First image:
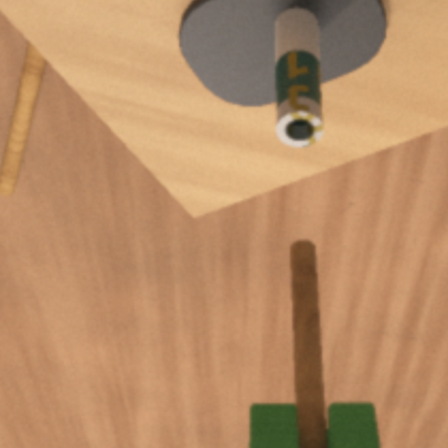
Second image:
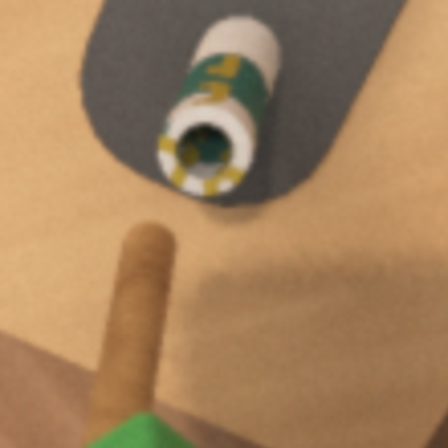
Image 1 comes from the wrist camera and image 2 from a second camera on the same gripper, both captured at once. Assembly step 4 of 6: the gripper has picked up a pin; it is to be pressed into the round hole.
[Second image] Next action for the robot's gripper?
Tilt the pin's back end 5 degrees to the left and 4 degrees toward the viewer, pivoting on its tip. Shift the pin 2 mm to the right and 1 mm away from the viewer. Then push it straight in.
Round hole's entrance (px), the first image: [299, 130]
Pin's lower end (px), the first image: [302, 249]
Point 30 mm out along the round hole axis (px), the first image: [304, 262]
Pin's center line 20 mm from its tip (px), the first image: [307, 340]
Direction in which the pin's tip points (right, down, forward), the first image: [-0.04, -0.80, 0.60]
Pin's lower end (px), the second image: [149, 246]
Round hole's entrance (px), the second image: [204, 151]
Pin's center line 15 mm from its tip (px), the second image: [132, 343]
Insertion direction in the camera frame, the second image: [0.24, -0.54, 0.80]
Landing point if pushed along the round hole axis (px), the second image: [192, 136]
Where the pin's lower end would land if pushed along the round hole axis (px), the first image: [299, 137]
